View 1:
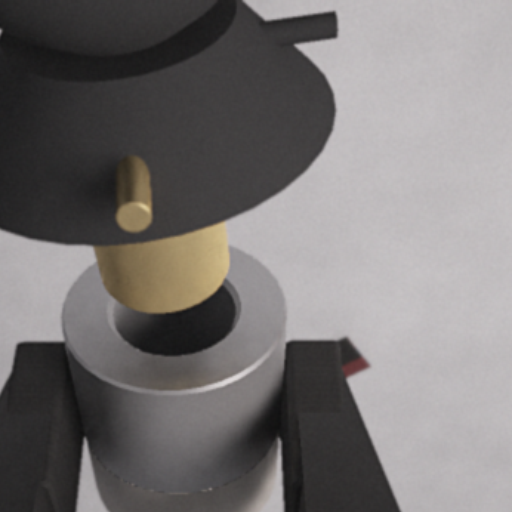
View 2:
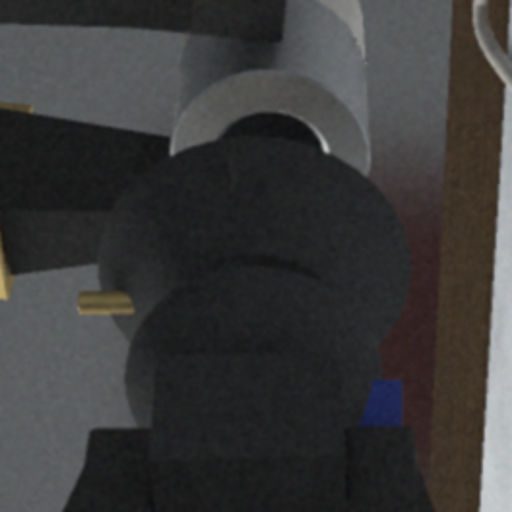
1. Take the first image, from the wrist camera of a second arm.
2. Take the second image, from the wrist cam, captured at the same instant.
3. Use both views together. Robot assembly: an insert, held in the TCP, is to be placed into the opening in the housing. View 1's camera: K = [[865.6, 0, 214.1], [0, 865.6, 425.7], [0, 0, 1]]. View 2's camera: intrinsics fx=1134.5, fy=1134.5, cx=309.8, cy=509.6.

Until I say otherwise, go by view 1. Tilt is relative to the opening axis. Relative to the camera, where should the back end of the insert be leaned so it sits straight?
Toward the camera
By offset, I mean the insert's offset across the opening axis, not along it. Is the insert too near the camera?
Yes
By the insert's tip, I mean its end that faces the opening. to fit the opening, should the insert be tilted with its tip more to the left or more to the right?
left
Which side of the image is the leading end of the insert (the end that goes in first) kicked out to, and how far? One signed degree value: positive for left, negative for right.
-5°
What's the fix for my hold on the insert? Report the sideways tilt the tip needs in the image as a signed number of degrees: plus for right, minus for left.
-5°
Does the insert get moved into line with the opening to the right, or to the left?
right
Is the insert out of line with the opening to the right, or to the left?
left
